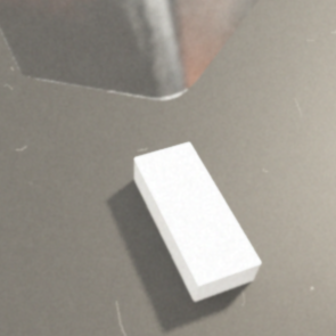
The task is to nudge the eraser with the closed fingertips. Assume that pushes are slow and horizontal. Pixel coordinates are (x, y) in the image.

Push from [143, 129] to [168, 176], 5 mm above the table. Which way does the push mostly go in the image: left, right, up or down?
down

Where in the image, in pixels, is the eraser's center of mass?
[191, 217]

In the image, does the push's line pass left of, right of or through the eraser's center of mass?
Through it

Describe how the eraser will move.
It slides along with almost no turn.
